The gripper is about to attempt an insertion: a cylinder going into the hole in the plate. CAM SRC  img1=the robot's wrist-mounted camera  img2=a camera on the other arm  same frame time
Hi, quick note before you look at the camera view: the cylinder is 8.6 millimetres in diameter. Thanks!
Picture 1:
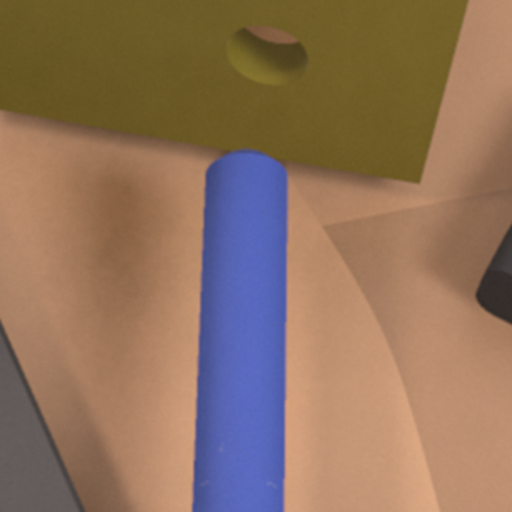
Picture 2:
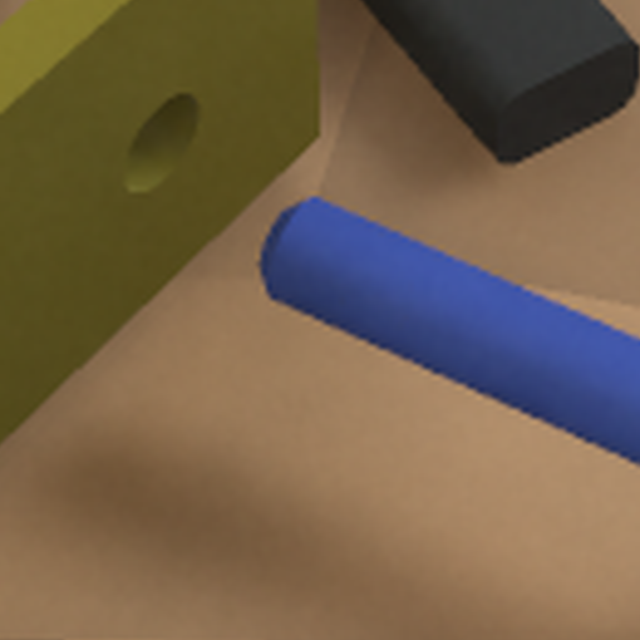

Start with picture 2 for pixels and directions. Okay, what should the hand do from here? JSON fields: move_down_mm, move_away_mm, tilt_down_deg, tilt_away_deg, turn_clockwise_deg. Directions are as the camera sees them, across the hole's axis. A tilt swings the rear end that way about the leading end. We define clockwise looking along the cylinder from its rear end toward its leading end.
{"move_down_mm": -1.5, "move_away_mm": -2.9, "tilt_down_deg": 8, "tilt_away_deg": -6, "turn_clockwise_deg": 0}
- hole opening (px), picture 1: (267, 56)
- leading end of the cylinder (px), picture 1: (246, 165)
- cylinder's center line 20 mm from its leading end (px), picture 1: (242, 339)
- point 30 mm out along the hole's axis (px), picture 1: (208, 306)
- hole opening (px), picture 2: (162, 143)
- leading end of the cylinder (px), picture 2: (277, 240)
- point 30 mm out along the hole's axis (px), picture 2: (469, 339)
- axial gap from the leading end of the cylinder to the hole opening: 11.4 mm
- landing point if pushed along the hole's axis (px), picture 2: (165, 168)
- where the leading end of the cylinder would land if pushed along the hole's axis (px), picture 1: (267, 77)
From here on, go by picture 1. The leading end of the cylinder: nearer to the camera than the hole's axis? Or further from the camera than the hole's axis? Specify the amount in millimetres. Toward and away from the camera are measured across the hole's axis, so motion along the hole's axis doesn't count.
3.2 mm further
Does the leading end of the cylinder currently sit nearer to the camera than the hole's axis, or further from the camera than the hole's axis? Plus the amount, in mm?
3.2 mm further
